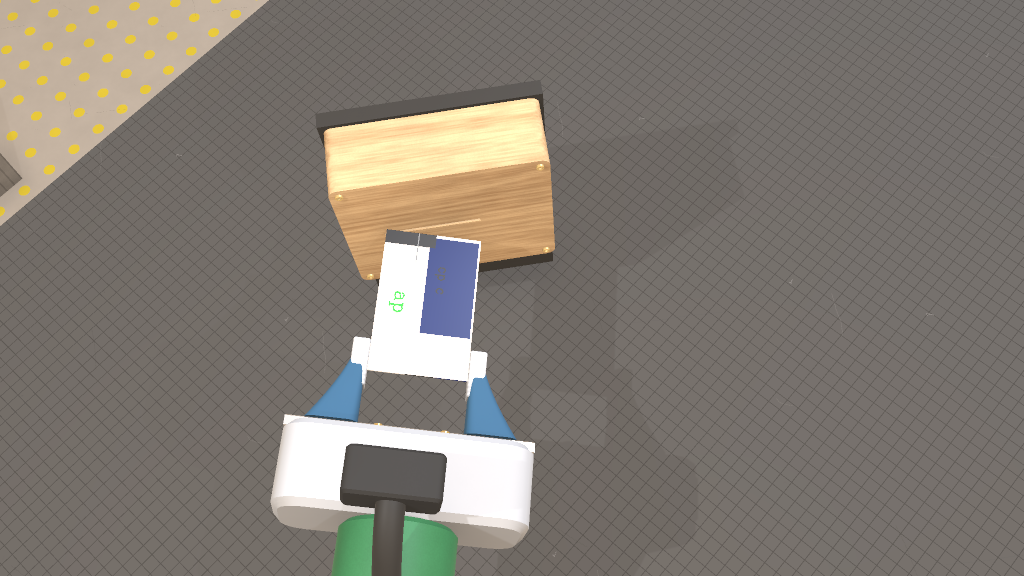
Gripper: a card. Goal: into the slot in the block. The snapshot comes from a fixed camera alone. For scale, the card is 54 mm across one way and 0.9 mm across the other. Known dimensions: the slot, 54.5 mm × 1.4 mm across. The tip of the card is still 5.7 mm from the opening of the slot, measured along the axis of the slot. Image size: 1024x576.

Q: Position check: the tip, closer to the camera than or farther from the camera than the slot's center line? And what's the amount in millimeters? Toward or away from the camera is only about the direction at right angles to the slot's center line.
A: farther, 0.1 mm

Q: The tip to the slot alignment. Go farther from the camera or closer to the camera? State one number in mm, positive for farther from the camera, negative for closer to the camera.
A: -0.1

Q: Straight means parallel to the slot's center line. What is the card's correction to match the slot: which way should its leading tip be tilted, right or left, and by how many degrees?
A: Left, 12 degrees

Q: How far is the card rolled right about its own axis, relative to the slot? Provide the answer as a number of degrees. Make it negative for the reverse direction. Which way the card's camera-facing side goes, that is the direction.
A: +11

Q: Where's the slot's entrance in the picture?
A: (432, 226)

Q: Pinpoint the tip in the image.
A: (434, 235)

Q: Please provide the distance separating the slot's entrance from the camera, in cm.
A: 63.5 cm

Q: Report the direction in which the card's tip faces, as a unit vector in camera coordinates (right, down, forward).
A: [0.07, -0.90, 0.44]

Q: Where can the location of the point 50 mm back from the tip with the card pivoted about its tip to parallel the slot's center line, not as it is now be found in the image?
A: (443, 314)

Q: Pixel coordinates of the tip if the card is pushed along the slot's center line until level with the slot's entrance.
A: (433, 226)
